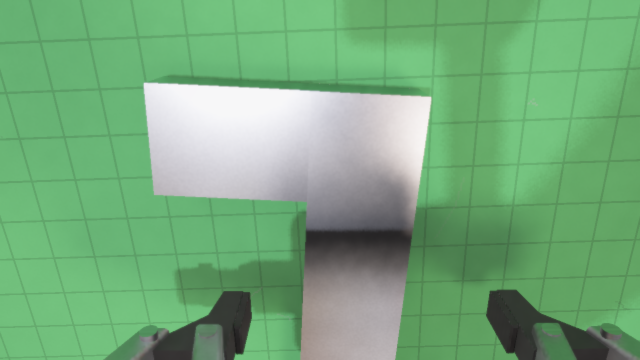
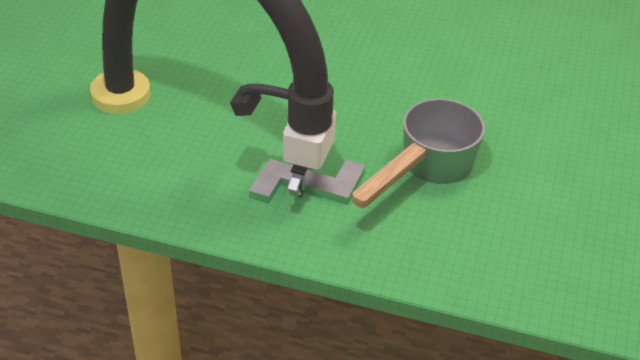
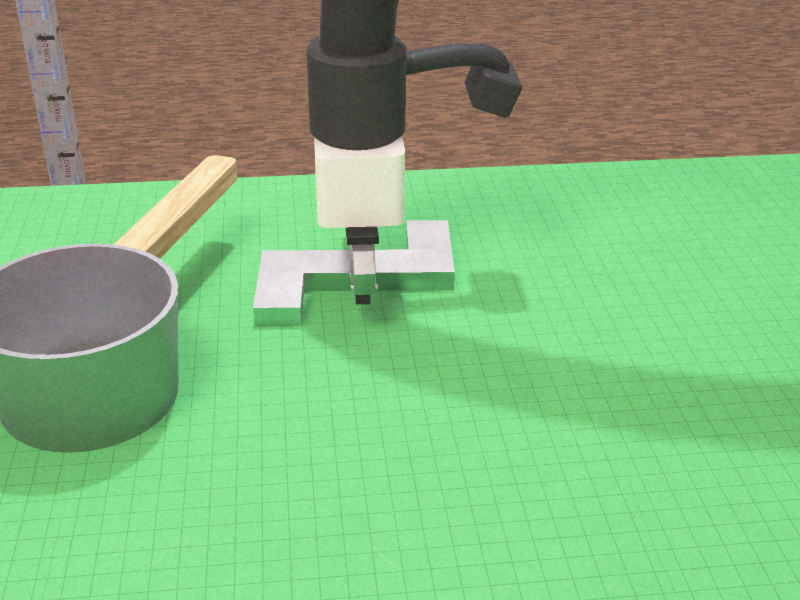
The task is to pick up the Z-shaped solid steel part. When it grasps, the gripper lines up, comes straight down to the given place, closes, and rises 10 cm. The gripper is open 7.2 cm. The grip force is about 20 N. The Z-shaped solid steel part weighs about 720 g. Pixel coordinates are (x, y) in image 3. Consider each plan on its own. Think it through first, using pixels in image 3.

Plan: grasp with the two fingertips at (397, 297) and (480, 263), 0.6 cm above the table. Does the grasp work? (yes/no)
Way in: clear.
The fingers overlap it by 0.9 cm from their tips.
They meet a corner or a slope.
That's too steep for friction to hold.
Answer: no

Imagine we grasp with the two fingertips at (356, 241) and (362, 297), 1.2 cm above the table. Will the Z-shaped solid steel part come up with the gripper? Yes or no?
Way in: clear.
The fingers overlap it by 0.3 cm from their tips.
Width at the pads: 2.9 cm
Once gripped, the pads press on it head-on.
Weight: about 720 g
Center of mass: (357, 270), 0.1 cm horizontally from the middle of where it's gripped
The pads can hold that.
Answer: Yes

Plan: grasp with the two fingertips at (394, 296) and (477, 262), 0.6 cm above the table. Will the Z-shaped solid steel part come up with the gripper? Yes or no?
Way in: clear.
The fingers overlap it by 0.9 cm from their tips.
They meet a corner or a slope.
That's too steep for friction to hold.
Answer: No
